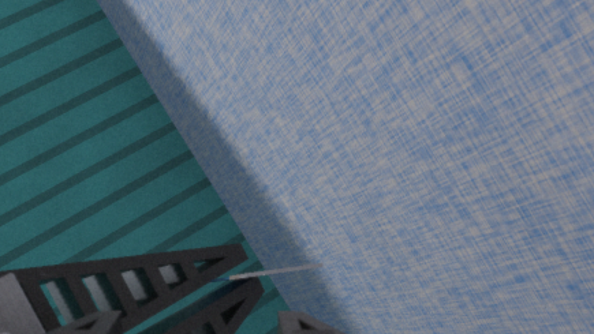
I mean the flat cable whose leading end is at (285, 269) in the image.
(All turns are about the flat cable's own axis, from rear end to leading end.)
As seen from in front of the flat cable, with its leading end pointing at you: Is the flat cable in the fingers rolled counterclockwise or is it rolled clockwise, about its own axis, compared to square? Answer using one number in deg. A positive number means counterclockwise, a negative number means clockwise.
-20
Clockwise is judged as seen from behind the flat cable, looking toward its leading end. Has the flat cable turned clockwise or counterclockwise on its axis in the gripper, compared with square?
counterclockwise
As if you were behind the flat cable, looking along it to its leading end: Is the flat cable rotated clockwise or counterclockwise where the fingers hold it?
counterclockwise
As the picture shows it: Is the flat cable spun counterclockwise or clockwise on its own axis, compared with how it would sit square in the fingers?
clockwise
